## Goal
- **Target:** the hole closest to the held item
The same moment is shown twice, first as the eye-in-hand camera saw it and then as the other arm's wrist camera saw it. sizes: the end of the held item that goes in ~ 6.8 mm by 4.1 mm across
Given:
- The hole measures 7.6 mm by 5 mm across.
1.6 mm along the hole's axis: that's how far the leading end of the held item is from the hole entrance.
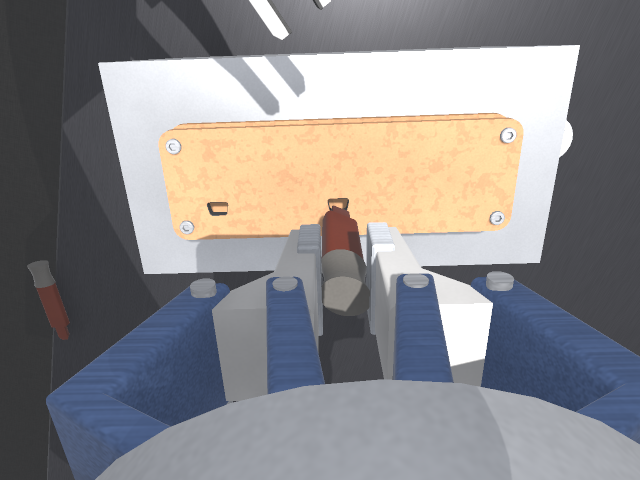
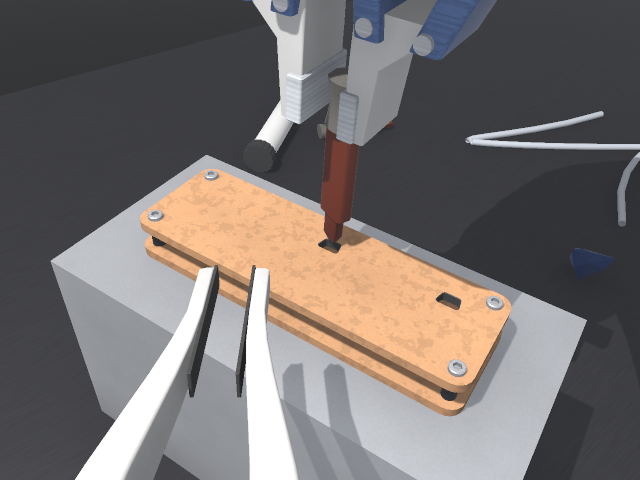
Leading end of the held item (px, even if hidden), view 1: (338, 210)
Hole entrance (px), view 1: (338, 205)
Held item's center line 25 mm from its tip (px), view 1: (341, 237)
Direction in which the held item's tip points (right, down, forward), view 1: [0.01, -0.41, 0.91]
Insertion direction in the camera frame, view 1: [0.00, -0.40, 0.92]
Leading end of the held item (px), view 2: (332, 239)
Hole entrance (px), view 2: (330, 245)
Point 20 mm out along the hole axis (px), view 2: (334, 200)
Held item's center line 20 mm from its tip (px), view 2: (337, 193)
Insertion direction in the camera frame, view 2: [-0.05, 0.75, 0.66]
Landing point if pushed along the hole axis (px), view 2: (332, 242)
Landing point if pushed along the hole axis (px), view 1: (338, 209)
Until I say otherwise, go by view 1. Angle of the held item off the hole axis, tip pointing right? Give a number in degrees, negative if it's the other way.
0
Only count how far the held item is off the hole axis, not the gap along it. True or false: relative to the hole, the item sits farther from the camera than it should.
True
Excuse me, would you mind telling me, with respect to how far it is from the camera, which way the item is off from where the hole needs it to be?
Too far from the camera
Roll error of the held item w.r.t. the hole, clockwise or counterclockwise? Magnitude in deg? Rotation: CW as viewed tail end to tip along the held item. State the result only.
24 degrees clockwise
